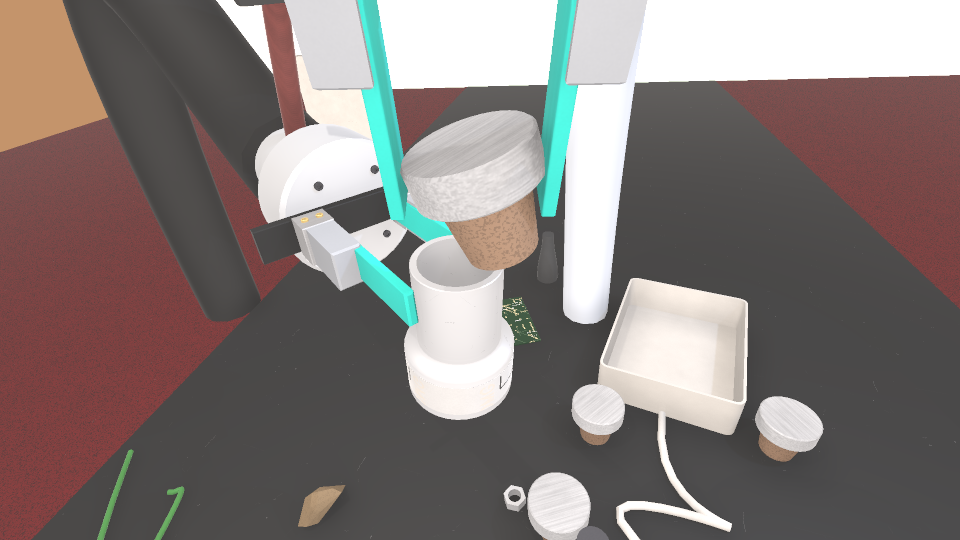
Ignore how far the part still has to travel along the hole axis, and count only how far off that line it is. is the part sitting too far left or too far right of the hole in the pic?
too far right

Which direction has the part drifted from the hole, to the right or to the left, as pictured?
It has drifted to the right.

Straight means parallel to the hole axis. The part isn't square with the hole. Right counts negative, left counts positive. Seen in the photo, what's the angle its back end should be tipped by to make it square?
-18°

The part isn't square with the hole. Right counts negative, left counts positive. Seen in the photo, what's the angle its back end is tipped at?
18°

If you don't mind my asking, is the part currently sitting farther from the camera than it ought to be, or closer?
closer

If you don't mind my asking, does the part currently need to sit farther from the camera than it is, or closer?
farther

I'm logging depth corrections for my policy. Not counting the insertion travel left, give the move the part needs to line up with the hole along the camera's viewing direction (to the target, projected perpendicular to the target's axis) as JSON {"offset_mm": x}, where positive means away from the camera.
{"offset_mm": 14}
